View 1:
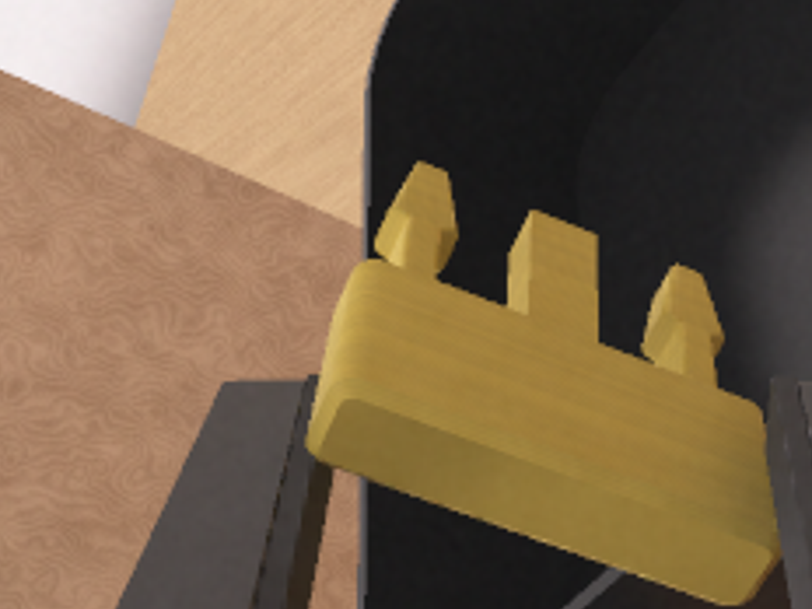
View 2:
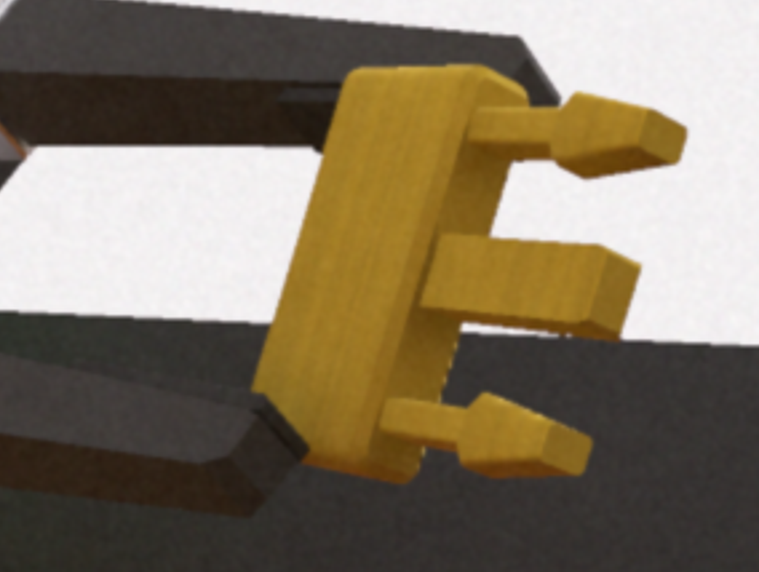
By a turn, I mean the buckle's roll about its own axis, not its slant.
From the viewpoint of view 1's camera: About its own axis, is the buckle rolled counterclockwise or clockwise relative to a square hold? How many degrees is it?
clockwise, 24°
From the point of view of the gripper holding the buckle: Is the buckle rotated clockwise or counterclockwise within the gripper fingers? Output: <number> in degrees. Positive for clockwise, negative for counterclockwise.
24
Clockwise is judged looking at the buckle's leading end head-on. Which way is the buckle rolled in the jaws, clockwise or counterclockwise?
counterclockwise
